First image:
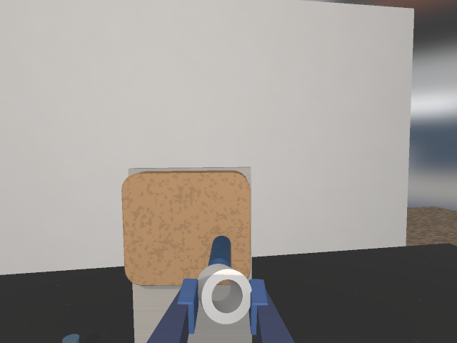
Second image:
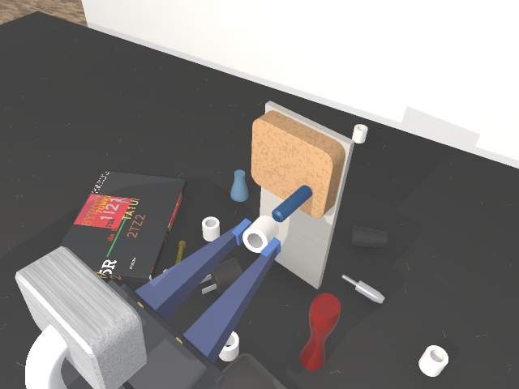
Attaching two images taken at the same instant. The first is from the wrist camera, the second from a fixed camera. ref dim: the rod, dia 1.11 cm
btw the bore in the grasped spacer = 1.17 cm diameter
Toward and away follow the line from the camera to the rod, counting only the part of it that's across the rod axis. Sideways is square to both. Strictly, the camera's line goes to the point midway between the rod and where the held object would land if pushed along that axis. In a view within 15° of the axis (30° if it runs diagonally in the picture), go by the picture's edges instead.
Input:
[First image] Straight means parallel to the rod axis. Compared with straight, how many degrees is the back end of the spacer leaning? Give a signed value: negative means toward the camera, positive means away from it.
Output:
-17°
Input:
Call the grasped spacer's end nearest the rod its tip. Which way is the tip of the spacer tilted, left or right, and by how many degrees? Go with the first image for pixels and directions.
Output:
Left, 11 degrees
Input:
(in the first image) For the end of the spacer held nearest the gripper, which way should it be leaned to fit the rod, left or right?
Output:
left
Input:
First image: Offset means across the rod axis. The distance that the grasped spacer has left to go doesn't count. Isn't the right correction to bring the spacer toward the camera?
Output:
Yes
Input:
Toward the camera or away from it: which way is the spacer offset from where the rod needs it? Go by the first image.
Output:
Away
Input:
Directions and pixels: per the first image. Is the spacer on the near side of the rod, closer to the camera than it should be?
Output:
No
